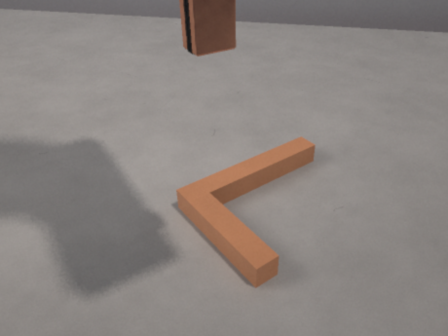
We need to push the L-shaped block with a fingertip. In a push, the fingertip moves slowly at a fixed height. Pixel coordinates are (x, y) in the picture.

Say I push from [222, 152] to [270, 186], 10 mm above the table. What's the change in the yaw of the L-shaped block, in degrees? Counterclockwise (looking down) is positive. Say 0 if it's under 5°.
-20
